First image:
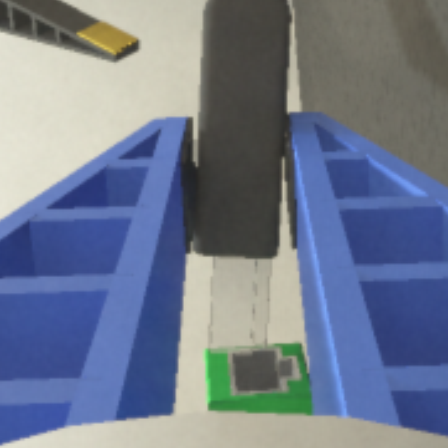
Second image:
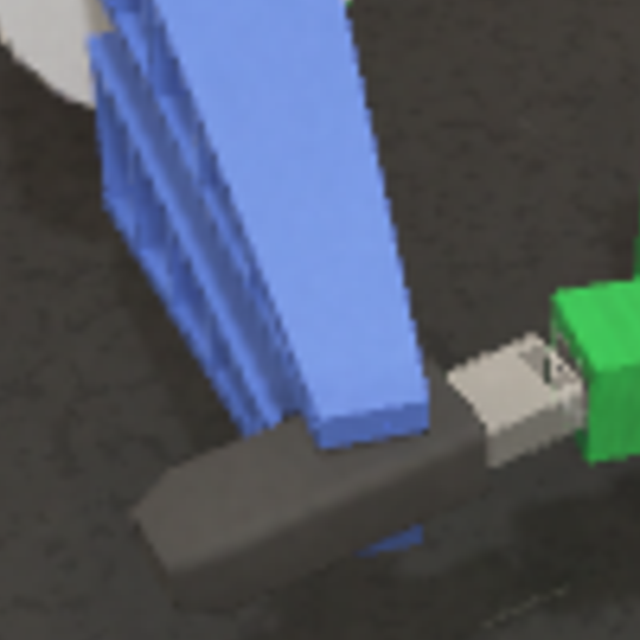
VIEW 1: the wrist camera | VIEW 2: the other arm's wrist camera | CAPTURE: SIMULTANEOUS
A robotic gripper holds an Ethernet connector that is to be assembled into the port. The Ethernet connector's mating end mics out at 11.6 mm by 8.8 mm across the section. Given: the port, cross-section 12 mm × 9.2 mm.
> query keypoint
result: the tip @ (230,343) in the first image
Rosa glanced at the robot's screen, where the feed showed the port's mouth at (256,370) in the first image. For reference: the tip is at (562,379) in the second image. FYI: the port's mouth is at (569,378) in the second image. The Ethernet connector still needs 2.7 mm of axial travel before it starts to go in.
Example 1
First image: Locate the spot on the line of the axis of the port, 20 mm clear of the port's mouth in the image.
(252,250)
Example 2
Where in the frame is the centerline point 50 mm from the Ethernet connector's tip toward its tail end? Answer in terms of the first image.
(247,17)
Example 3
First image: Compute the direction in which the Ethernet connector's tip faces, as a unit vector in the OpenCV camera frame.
[-0.05, 0.99, 0.13]
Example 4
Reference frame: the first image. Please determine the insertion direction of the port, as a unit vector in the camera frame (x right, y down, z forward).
[0.04, 0.94, 0.35]
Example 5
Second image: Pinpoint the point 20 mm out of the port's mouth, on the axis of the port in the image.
(422,404)
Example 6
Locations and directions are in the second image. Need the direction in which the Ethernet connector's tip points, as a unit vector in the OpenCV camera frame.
[0.86, -0.40, 0.32]
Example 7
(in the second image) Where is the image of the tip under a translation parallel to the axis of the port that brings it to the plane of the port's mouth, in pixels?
(582,375)
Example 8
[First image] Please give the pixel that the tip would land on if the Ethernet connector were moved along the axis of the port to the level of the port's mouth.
(231,358)
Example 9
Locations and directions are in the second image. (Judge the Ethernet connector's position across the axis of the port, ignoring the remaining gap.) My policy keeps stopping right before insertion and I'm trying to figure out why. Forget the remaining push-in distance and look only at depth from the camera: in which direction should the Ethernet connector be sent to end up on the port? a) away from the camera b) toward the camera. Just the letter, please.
a
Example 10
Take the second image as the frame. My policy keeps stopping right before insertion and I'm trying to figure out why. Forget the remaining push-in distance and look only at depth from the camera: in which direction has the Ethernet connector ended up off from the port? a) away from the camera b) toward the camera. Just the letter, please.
b
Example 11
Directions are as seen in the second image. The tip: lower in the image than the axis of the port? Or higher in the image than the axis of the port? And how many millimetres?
0.0 mm
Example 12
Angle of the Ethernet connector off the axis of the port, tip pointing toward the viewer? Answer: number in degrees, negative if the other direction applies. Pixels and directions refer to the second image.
-6
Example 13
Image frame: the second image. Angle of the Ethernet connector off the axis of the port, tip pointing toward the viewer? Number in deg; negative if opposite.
-6
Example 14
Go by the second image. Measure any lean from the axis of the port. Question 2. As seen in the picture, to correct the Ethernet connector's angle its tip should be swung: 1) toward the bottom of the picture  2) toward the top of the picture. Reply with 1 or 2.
1
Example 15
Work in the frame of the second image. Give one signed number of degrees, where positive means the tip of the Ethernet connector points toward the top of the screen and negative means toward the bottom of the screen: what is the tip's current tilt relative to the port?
13
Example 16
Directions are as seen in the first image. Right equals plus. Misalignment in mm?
-3.8 mm
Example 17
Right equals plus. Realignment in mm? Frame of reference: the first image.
3.8 mm
